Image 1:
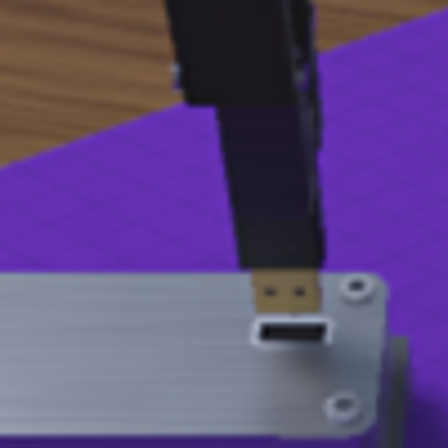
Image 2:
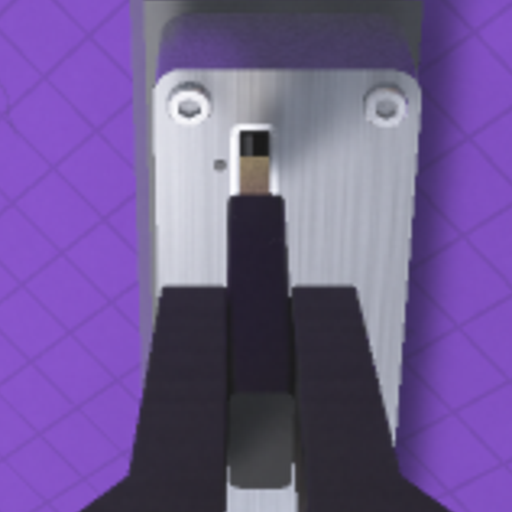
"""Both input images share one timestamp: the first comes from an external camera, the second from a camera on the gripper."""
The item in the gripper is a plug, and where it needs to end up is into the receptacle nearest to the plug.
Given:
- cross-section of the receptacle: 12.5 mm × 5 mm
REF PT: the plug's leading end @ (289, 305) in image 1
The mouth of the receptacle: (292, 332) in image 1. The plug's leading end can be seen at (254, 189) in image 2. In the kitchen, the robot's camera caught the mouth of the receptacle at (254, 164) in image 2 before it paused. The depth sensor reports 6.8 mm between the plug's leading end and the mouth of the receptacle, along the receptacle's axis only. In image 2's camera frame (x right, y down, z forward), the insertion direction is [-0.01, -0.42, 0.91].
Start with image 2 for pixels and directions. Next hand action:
It's lined up and straight, so slide it straight in.
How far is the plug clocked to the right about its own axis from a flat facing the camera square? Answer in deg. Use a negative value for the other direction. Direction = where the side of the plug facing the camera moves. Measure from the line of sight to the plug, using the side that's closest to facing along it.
2
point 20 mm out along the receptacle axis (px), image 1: (282, 252)
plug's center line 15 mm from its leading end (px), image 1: (281, 245)
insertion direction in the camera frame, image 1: [0.07, 0.79, 0.61]
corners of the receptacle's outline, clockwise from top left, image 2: (238, 130), (270, 130), (269, 198), (237, 198)
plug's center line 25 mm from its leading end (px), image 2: (257, 296)
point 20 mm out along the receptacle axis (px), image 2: (256, 242)
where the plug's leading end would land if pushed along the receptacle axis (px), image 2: (253, 164)
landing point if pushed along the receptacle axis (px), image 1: (292, 331)
